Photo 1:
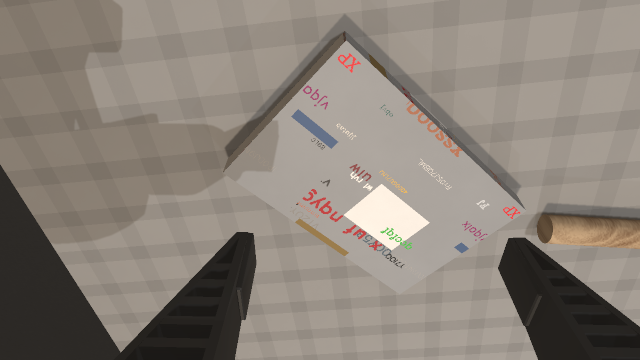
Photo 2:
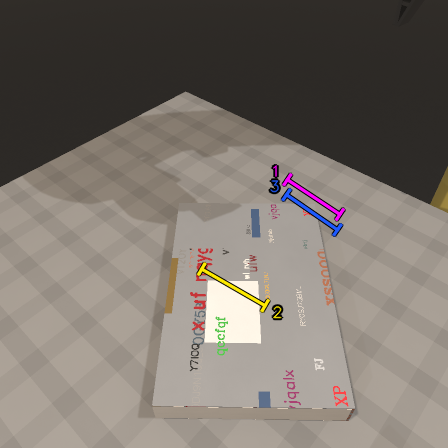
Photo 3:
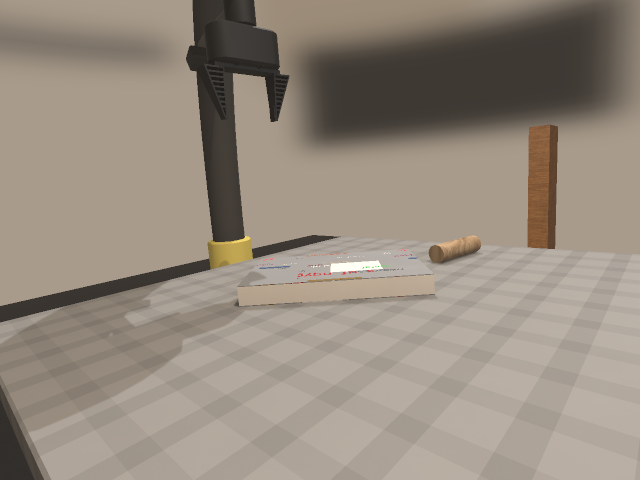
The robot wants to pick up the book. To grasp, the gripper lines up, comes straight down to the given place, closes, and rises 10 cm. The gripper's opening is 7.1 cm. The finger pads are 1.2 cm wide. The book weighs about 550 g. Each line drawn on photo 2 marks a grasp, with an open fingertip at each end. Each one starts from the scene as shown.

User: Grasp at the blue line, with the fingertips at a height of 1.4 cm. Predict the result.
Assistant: It slips out as the fingers close.

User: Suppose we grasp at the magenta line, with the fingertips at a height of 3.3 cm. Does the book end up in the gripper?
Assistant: No.
